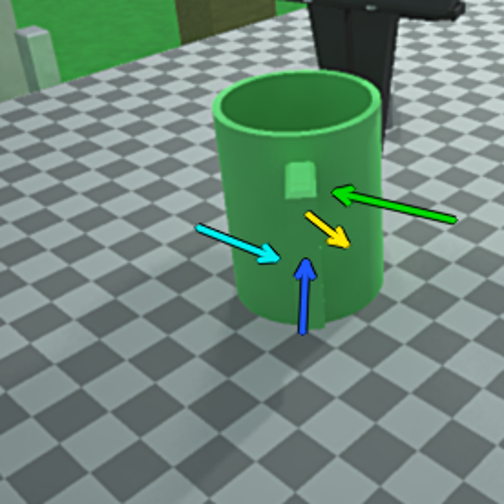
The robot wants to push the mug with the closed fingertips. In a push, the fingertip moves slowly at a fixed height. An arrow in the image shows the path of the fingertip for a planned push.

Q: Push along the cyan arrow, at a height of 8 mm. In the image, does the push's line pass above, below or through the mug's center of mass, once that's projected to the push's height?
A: Through it

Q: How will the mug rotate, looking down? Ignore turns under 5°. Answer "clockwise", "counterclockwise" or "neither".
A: neither
